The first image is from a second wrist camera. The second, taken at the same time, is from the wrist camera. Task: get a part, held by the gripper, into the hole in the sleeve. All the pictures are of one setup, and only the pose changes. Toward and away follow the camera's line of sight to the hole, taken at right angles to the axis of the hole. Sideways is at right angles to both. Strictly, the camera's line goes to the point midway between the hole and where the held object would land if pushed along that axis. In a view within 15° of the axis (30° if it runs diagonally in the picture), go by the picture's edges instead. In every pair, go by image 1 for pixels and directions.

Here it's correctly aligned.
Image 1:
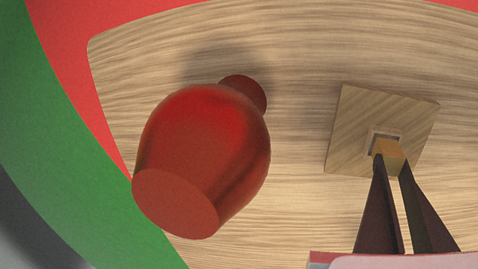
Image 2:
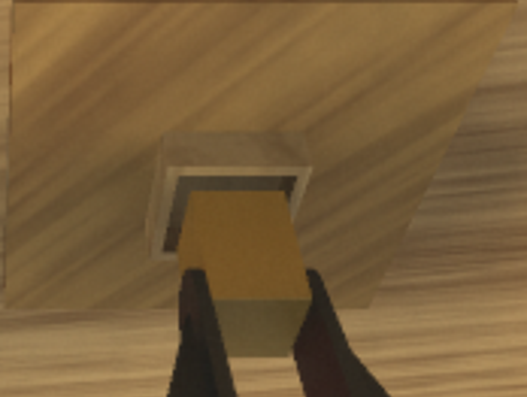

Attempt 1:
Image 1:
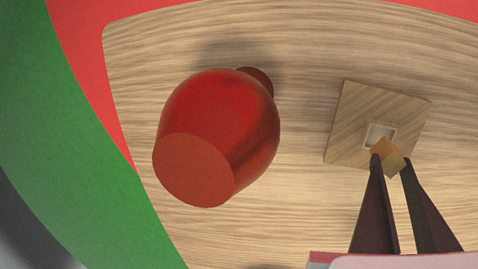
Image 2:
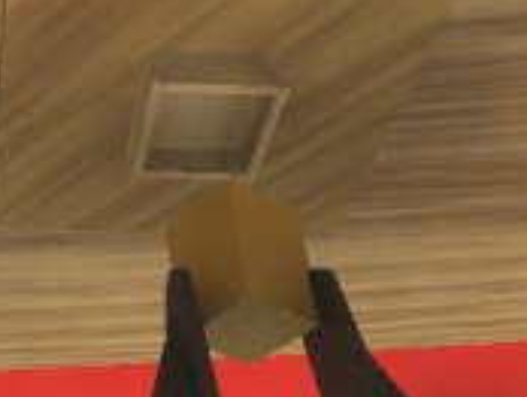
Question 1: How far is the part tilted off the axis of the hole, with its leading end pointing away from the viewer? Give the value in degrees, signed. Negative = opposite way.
2.3
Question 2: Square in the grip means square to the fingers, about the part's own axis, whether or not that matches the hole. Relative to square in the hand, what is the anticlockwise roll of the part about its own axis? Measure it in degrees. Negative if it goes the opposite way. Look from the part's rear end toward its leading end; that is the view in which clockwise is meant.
-31.6
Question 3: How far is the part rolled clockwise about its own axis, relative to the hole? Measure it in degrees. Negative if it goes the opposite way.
28.9
